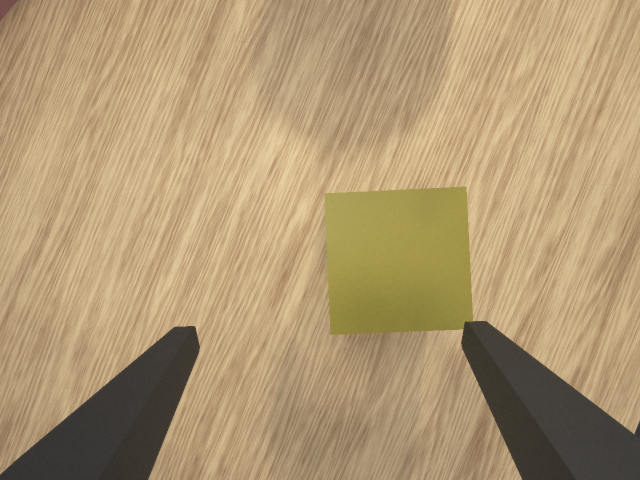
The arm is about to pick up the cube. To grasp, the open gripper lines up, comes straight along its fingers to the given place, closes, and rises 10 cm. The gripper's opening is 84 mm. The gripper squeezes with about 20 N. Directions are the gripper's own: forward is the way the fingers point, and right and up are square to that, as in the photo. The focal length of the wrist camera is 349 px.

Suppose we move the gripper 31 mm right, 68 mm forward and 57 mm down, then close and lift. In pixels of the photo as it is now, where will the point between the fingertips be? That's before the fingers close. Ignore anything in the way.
(384, 334)

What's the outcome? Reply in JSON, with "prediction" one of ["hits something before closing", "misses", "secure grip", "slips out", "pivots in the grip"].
{"prediction": "misses"}

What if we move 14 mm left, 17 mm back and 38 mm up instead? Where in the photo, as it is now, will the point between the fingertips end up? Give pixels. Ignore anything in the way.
(266, 250)

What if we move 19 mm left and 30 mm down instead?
(277, 403)
